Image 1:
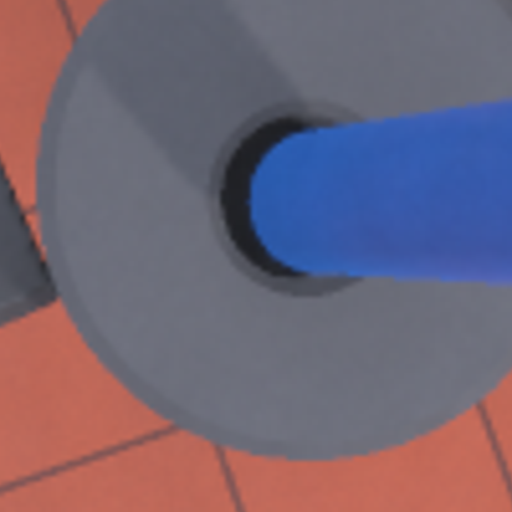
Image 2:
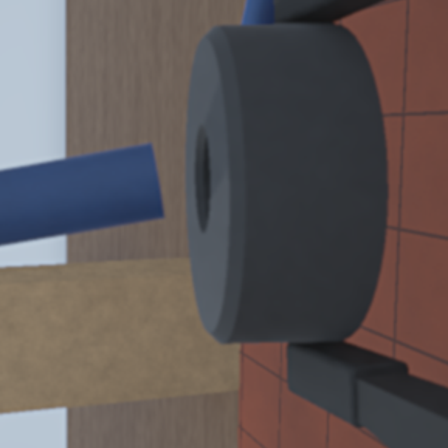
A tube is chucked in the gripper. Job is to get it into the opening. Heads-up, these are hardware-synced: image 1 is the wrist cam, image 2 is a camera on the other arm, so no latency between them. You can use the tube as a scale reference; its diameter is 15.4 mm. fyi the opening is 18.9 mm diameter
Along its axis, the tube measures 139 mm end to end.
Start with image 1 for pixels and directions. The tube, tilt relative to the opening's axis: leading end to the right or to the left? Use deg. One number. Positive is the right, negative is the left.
-9
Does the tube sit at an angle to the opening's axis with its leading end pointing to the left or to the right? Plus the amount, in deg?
9 degrees left
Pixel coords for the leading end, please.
(318, 201)
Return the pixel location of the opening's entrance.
(306, 197)
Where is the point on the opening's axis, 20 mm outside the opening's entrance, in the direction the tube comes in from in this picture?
(328, 196)
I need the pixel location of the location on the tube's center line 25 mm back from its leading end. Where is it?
(389, 198)
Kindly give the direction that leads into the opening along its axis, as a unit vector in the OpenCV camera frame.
[-0.09, -0.04, 1.00]
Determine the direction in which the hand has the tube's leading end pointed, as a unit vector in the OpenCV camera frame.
[-0.25, -0.03, 0.97]
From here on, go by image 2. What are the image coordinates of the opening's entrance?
(202, 178)
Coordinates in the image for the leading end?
(158, 180)
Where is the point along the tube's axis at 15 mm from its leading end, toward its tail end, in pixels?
(84, 193)
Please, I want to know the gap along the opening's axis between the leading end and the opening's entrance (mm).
8.7
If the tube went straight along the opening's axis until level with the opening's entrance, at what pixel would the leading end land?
(201, 179)
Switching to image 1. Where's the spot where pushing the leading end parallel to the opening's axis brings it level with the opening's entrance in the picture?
(309, 202)
